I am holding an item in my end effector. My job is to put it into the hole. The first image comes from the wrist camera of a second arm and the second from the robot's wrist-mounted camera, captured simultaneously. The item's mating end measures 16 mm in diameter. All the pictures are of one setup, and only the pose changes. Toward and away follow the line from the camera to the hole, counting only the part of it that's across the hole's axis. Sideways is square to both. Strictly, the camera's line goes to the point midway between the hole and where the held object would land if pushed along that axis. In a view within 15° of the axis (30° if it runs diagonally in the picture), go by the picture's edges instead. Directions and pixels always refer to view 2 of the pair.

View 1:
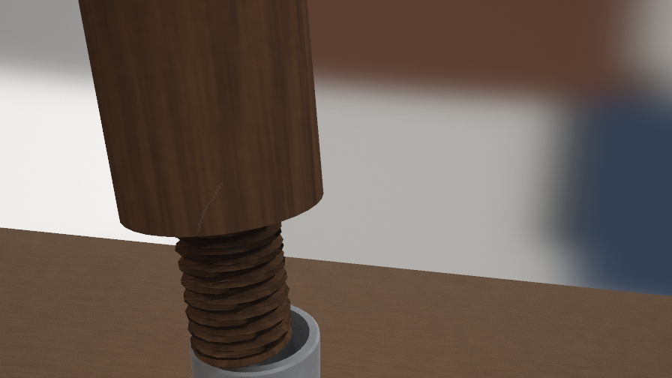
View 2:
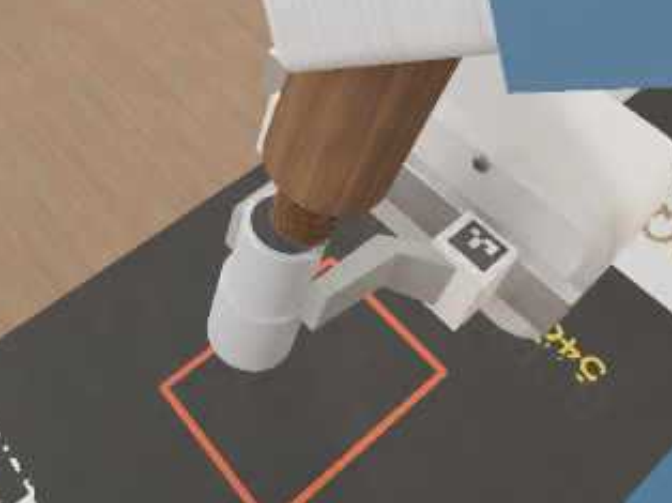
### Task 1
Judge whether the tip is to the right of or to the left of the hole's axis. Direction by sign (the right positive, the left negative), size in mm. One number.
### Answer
3

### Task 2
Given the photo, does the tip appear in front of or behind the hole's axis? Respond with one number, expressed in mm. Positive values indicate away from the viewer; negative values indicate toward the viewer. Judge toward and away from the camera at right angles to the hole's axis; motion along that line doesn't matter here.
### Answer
2

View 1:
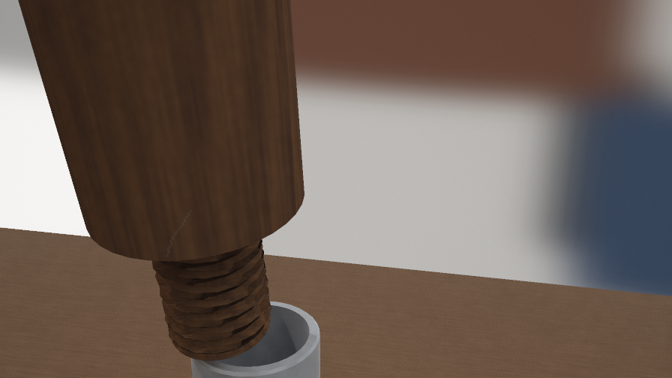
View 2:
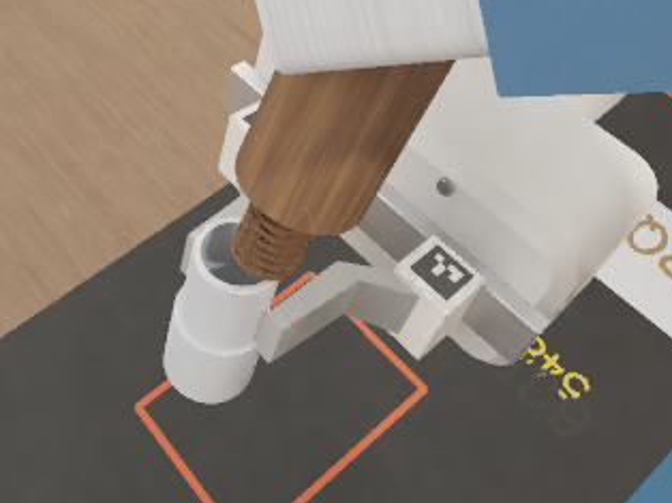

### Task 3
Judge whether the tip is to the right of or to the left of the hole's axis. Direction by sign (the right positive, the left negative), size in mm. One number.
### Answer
5

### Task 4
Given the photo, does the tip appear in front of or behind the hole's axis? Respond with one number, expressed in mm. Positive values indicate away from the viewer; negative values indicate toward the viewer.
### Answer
-1

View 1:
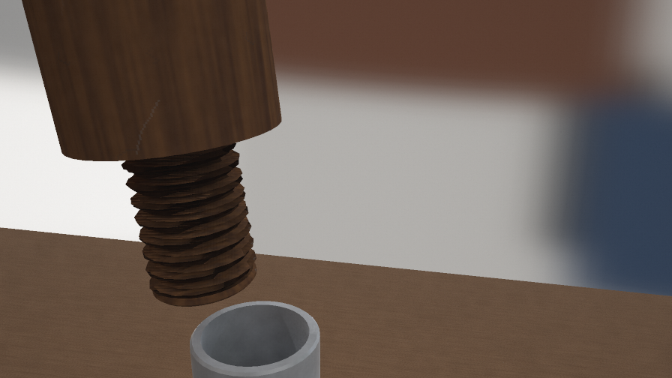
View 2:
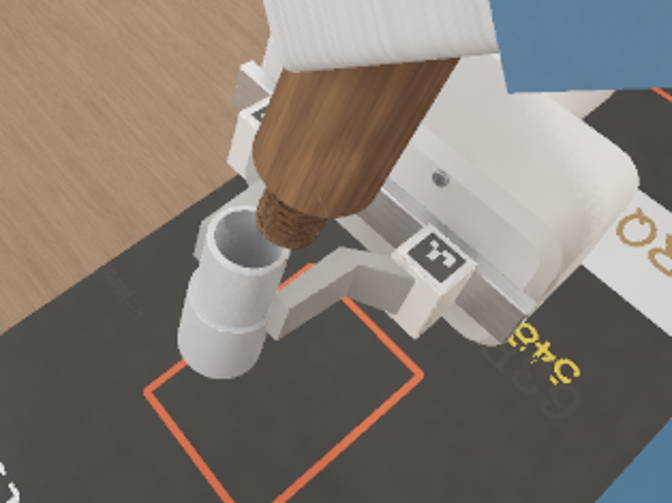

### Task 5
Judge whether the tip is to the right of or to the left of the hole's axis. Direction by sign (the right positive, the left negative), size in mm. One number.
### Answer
7

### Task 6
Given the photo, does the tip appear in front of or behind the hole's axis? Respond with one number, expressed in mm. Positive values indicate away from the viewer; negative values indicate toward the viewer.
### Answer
-1

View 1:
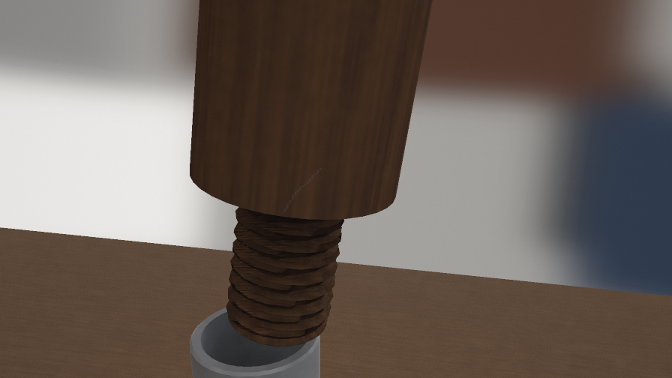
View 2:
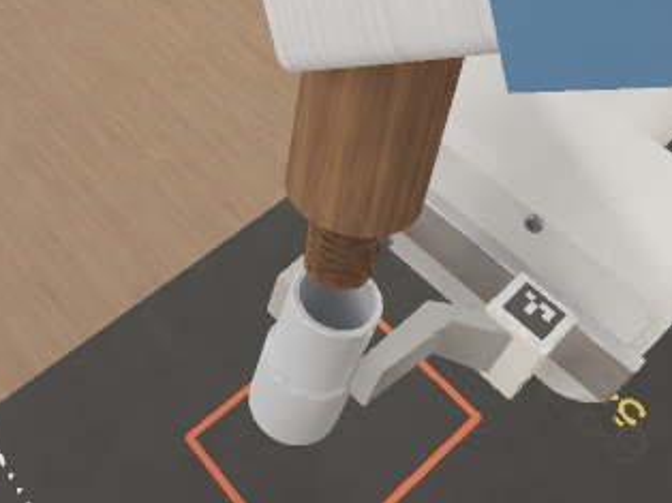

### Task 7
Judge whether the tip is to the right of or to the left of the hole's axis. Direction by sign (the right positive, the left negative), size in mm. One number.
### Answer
-3

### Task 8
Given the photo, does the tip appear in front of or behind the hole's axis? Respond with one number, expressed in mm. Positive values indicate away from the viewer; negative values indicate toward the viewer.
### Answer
4
